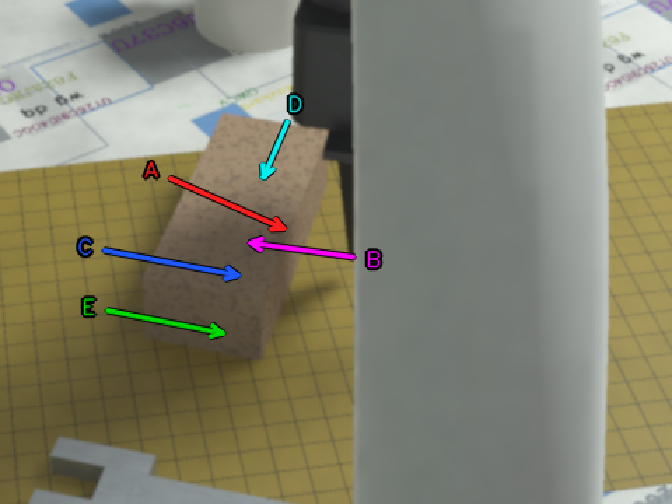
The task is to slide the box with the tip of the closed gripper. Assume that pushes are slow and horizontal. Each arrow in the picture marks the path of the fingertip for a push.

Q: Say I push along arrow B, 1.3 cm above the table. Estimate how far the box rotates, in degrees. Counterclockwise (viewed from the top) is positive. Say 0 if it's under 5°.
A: 0
